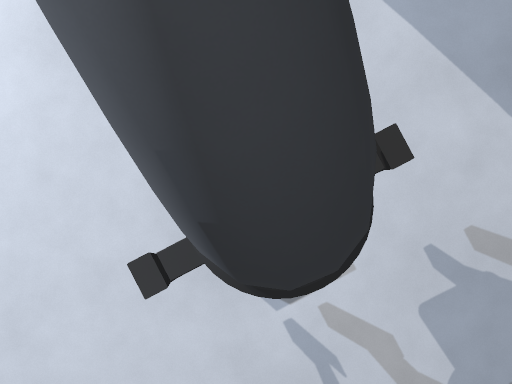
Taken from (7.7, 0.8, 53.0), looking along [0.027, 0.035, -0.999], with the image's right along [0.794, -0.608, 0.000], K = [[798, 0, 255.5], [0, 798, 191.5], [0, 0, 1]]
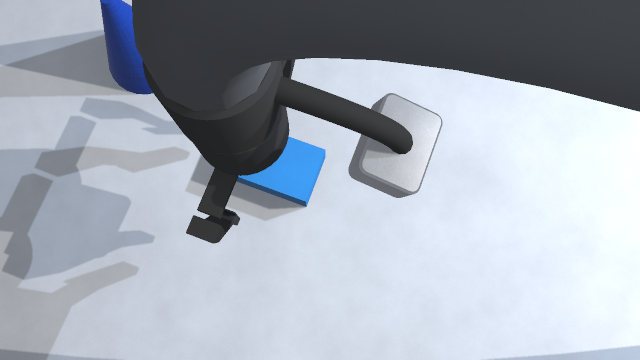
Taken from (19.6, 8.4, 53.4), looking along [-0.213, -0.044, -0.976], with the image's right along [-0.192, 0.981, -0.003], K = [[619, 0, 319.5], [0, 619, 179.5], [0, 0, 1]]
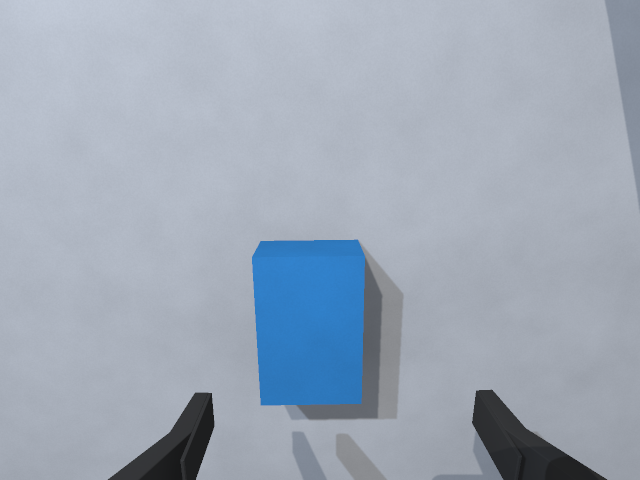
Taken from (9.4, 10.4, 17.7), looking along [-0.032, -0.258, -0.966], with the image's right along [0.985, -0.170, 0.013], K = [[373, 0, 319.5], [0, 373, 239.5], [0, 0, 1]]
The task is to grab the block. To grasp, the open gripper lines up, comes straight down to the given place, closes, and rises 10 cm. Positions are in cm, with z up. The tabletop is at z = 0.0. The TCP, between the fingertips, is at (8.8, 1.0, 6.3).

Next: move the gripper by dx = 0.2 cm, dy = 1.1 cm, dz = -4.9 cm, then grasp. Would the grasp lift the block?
Yes

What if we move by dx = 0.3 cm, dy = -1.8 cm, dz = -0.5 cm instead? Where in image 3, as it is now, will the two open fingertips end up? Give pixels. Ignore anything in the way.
(235, 438) and (478, 435)

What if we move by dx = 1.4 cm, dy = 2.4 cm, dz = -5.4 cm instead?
(260, 284) and (454, 283)

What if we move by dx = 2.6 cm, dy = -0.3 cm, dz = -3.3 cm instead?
(292, 353) and (502, 351)
